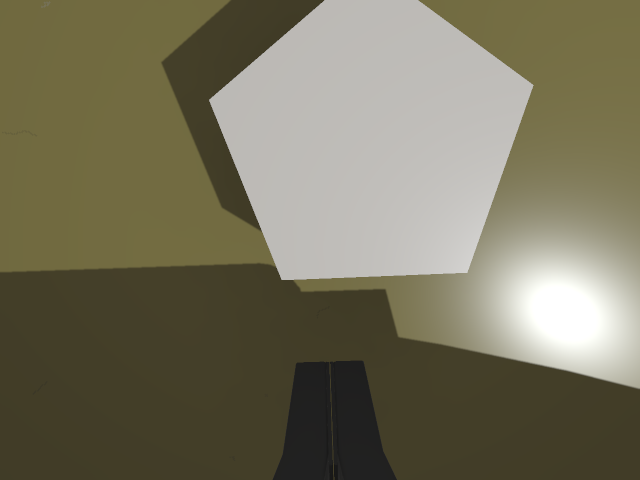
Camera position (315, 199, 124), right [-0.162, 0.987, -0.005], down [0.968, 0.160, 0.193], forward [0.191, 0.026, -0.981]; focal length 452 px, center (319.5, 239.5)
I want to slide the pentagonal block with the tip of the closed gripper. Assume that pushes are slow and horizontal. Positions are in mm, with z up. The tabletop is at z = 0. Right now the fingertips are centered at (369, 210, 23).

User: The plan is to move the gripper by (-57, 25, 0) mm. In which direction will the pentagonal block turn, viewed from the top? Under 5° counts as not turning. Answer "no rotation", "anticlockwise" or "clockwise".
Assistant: anticlockwise
